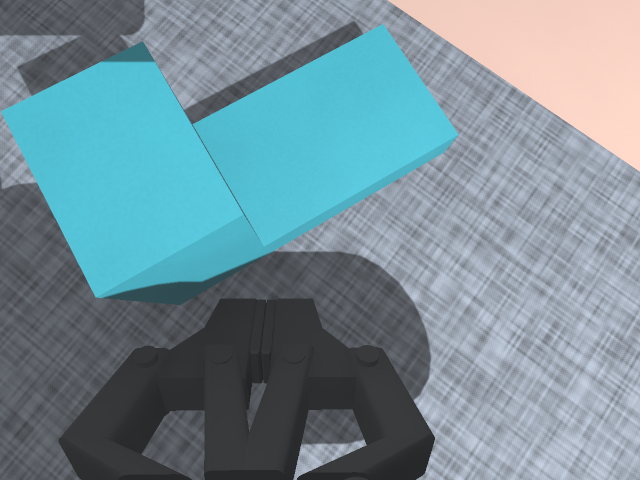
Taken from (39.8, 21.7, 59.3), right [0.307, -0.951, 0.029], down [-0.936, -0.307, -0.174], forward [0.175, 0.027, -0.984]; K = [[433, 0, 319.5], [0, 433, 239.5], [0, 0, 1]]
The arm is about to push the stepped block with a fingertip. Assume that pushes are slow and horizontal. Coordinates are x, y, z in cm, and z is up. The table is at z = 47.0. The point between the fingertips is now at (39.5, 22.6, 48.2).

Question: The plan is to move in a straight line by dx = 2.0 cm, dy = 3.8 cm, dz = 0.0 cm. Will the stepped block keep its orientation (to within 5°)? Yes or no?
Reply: No

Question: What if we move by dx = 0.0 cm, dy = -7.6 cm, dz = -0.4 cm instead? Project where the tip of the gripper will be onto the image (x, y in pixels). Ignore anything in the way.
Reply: (550, 406)
